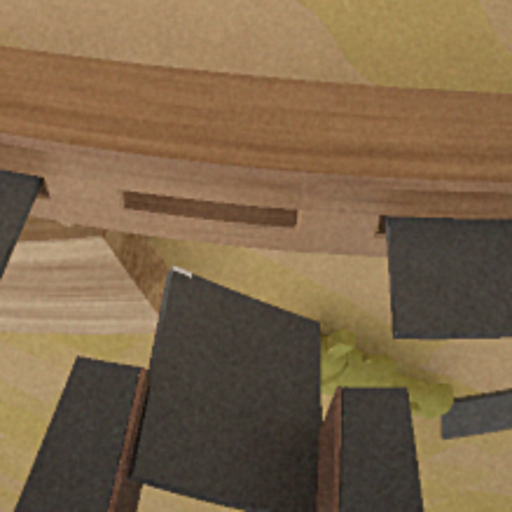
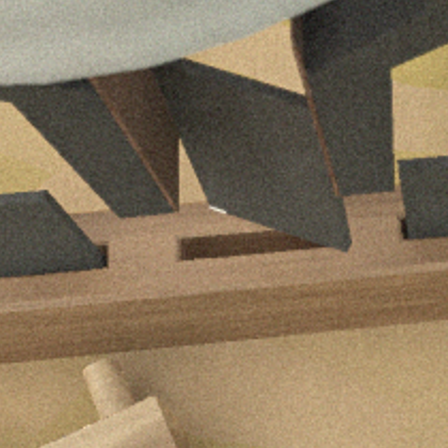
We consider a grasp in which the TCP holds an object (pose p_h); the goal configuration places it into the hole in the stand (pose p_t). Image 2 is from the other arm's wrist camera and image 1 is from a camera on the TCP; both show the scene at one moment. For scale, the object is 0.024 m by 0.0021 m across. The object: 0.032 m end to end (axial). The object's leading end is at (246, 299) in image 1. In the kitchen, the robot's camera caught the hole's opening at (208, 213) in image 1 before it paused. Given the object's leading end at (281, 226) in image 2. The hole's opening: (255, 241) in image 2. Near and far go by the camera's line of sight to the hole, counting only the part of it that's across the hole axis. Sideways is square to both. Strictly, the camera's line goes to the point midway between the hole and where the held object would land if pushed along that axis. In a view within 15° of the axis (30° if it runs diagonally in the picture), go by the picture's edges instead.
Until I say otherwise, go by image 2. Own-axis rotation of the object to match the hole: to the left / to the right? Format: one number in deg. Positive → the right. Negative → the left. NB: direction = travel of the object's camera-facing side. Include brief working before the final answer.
Across its leading end, its midline runs from (214, 204) to (349, 248)
Matched to the hole, that would run from (205, 232) to (356, 220)
So it's rolled about 26° to the left
So: 26
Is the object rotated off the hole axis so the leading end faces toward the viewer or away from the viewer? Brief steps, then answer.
If it were straight, the object would be seen about 33° from end-on
It's seen about 37° from end-on
Its rear end leans 37 - 33 = 4° away from the viewer, so its leading end points toward the viewer
So: Toward
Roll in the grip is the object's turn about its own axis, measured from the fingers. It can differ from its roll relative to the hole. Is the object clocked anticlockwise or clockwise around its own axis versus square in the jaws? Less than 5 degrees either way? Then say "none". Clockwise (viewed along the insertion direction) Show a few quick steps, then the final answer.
Across its leading end, its midline runs from (214, 204) to (349, 248)
Square in the fingers, that would run from (205, 232) to (355, 220)
So it's rolled about 27° clockwise
So: Clockwise
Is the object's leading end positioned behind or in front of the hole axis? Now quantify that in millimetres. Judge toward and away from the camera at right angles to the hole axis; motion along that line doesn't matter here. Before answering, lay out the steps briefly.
Image 2: leading end at (281, 226), hole at (255, 241)
Image 1: leading end at (246, 299), hole at (208, 213)
Let g be the gap along the axis, d the offset away from image 2's camera, and s the offset to the right in image 2
s ≈ 4.9 mm
In image 2 it looks 0.5 mm out along the axis: 0.54 g + 0.84 d - 0.02 s = 0.5
In image 1 it looks 11.6 mm out along the axis: 0.77 g - 0.58 d - 0.27 s = 11.6
Solving: g = 11.7 mm, d = -6.8 mm
So: 6.8 mm in front
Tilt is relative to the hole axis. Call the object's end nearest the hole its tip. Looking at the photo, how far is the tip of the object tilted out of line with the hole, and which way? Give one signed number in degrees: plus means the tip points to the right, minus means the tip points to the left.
-3°
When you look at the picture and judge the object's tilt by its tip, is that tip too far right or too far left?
The tip is too far left.
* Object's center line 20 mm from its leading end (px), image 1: (236, 419)
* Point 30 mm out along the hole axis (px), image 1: (176, 391)
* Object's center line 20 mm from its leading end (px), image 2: (253, 142)
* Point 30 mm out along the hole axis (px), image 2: (202, 137)
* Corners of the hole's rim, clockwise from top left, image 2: (179, 237), (330, 223), (331, 245), (179, 259)
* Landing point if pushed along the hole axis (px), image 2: (296, 260)
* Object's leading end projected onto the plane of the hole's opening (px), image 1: (253, 236)
